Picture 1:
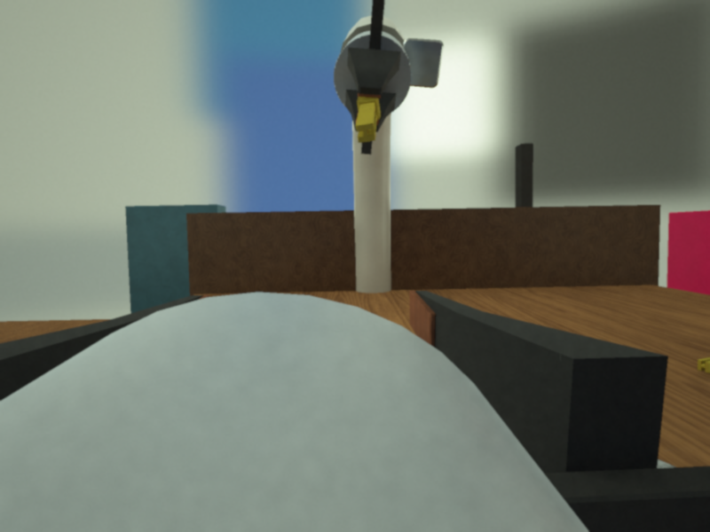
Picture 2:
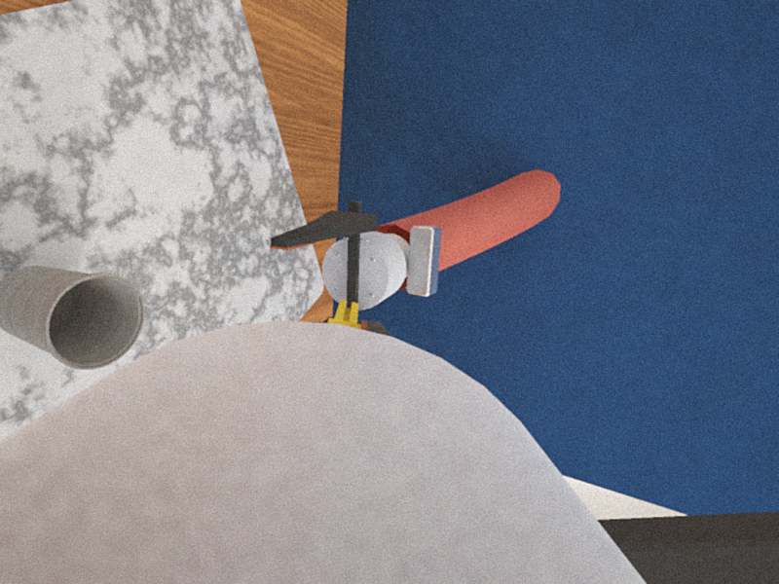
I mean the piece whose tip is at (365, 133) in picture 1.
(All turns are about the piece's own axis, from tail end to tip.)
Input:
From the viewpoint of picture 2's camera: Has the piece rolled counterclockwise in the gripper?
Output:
no
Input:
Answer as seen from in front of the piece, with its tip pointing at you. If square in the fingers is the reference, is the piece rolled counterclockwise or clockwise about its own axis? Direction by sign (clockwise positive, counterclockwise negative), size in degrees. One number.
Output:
-14
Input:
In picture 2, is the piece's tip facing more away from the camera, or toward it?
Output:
away
